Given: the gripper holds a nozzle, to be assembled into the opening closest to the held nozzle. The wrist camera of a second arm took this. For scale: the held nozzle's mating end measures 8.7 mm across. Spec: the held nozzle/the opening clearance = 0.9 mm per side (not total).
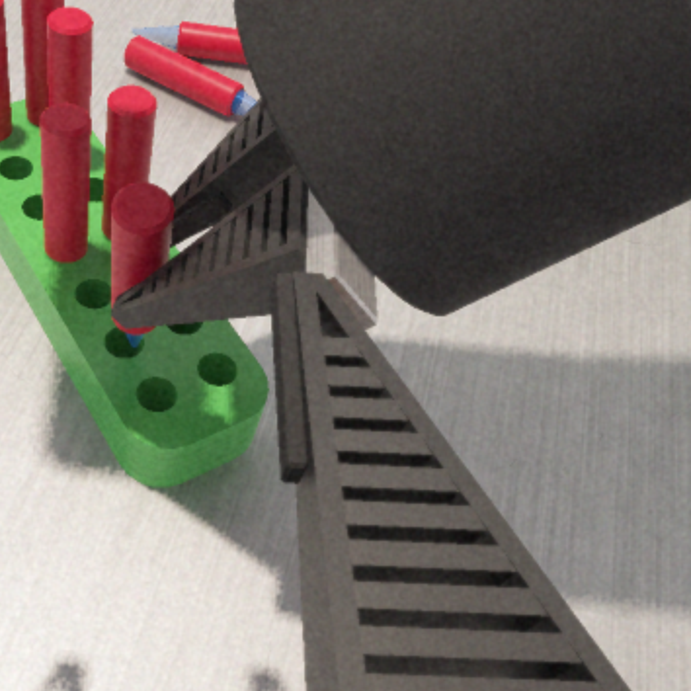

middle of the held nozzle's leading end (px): x=134, y=344
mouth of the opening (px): x=124, y=342
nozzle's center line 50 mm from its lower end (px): x=140, y=244
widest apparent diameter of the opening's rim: 40 px
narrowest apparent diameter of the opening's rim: 32 px
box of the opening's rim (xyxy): [104, 326, 144, 358]
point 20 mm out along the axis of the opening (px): x=128, y=293
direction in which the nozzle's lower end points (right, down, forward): [-0.05, 0.41, 0.91]
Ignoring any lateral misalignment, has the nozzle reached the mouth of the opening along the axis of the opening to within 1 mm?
yes
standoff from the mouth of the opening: 0 mm
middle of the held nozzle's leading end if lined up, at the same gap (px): x=124, y=341
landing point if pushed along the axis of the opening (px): x=134, y=345
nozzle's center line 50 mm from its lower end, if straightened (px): x=149, y=206
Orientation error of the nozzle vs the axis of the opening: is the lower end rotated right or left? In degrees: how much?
right, 1°
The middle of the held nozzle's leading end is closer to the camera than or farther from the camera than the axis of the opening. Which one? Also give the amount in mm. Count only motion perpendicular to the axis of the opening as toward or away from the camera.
closer, 1 mm
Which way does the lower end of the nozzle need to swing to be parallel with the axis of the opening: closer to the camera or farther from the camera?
closer
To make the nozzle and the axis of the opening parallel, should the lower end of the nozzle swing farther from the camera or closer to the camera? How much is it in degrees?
closer, 12°
